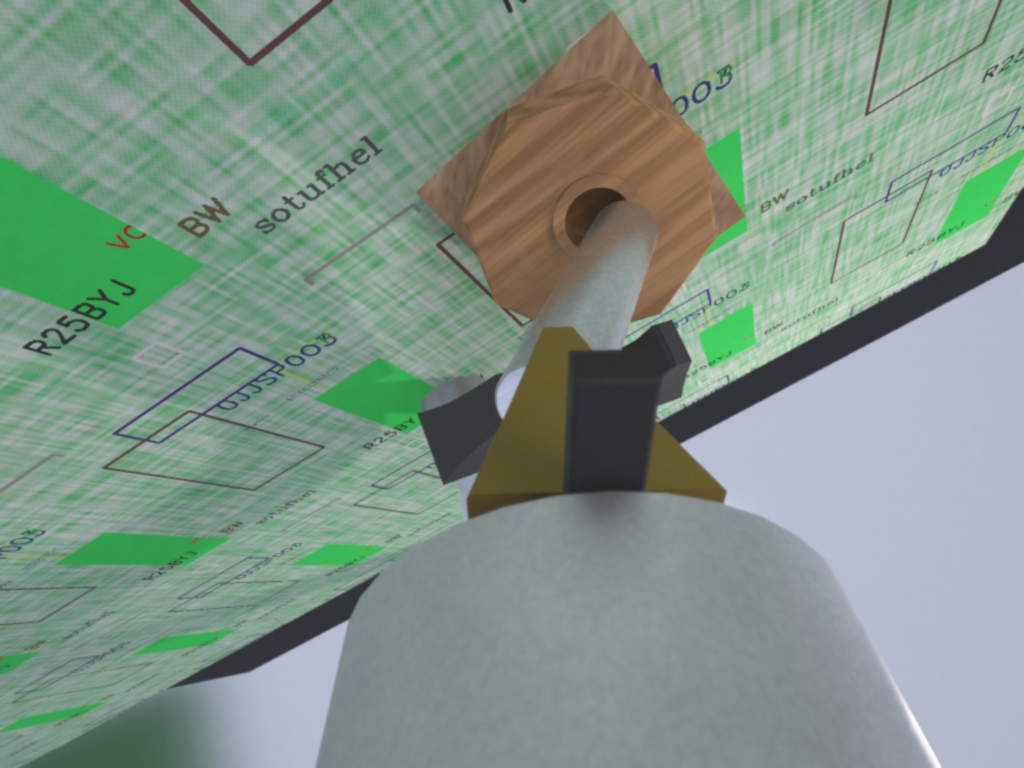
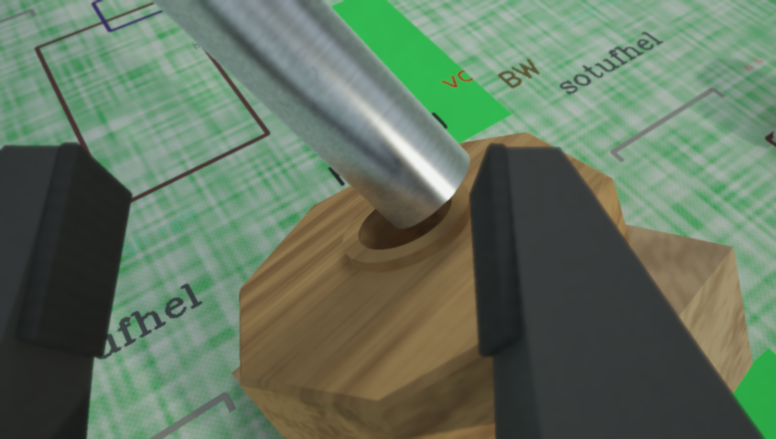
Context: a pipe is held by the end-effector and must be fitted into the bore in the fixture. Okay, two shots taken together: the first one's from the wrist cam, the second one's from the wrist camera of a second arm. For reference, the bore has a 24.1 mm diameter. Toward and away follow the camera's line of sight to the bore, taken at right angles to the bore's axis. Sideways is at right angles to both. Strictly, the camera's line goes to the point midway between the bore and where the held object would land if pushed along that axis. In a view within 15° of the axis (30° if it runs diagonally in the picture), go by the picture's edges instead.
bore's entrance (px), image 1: [598, 221]
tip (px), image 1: [624, 233]
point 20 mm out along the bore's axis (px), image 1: [606, 242]
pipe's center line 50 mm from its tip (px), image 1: [597, 293]
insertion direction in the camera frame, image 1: [-0.02, -0.58, 0.81]
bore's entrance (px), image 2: [403, 216]
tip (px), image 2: [429, 188]
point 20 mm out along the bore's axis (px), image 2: [367, 145]
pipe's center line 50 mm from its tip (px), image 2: [258, 18]
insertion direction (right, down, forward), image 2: [0.41, 0.78, 0.46]
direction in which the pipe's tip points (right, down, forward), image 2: [0.68, 0.64, 0.35]
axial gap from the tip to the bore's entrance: 5.7 mm
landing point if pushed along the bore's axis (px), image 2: [438, 208]
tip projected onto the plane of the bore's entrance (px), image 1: [622, 227]

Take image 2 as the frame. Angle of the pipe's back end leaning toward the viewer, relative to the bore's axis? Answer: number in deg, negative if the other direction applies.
-5

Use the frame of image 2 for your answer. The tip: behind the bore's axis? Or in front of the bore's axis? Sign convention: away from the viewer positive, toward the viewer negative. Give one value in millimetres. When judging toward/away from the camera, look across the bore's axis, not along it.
-4.2

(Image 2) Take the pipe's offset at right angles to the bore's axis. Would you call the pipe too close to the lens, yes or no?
Yes
